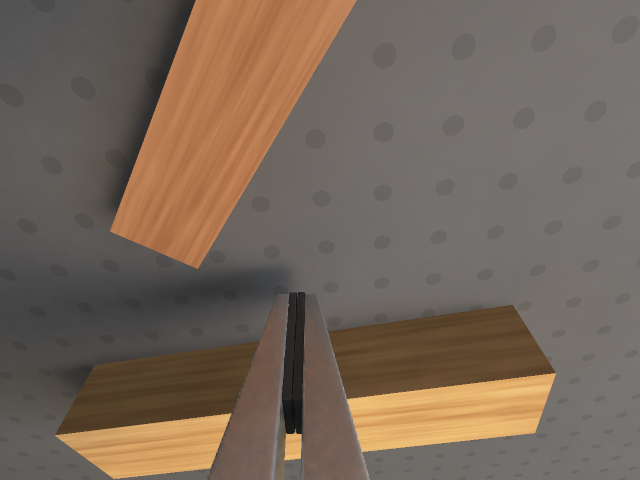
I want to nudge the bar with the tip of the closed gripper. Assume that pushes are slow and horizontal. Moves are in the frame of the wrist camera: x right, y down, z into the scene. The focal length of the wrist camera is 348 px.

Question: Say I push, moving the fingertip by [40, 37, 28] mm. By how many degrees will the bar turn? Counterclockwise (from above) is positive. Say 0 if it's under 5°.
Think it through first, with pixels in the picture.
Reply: The push goes from [298, 310] to [397, 385].
In the picture, it goes mostly right.
The center of mass is at [301, 397].
The push's line passes above the center of mass.
Pushing right, above the center of mass, turns it clockwise.
Answer: -19
